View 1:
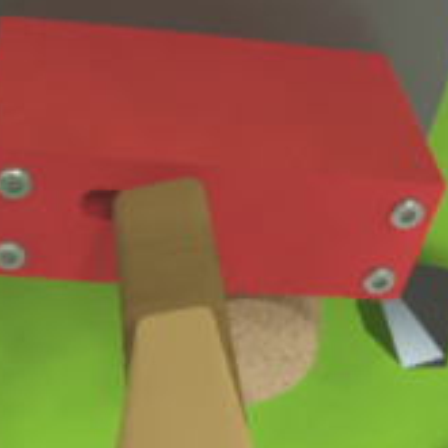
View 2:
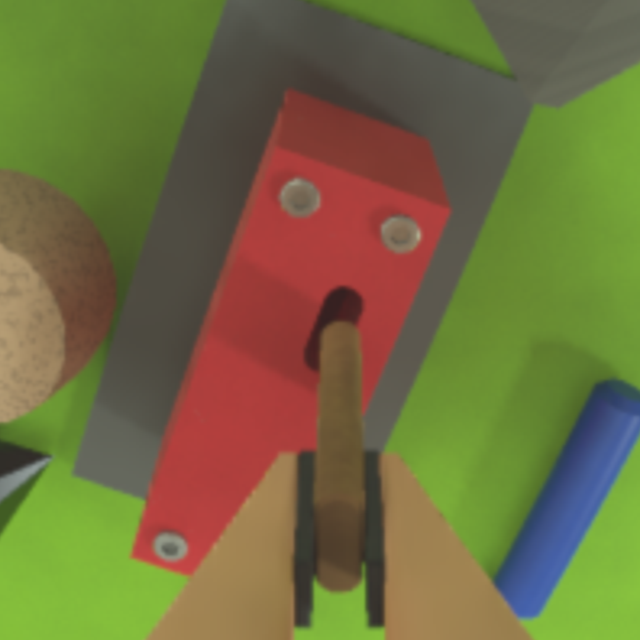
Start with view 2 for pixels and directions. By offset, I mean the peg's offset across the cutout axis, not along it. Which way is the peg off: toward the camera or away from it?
Away from the camera, 5.0 mm.
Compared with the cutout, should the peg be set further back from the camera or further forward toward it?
Further forward
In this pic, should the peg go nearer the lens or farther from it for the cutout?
Nearer
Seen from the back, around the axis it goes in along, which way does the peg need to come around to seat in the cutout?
Clockwise
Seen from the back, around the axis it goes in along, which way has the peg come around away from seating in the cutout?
Counterclockwise
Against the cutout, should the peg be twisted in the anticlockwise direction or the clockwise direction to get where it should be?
clockwise
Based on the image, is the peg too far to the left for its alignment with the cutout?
No
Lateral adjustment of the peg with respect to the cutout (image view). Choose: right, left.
Left
